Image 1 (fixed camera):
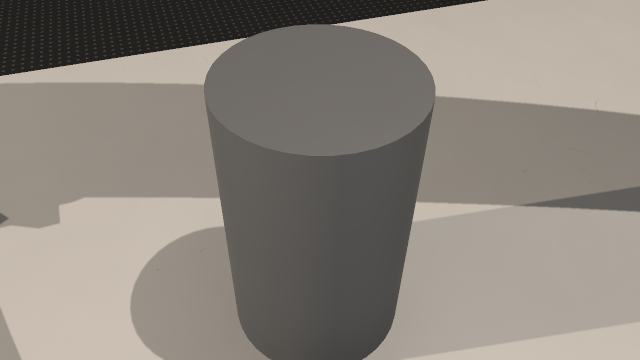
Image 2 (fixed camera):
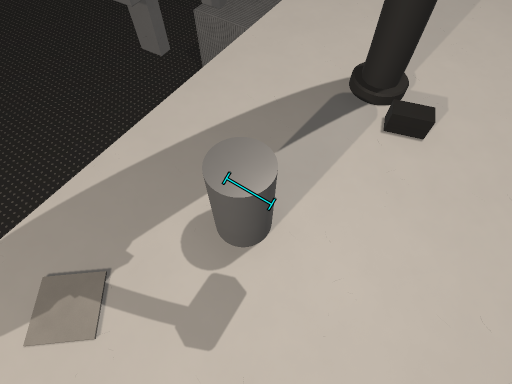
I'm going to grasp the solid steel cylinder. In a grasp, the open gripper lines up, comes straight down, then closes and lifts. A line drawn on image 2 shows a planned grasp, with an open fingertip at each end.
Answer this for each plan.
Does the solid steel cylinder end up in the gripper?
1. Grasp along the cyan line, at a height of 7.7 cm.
No
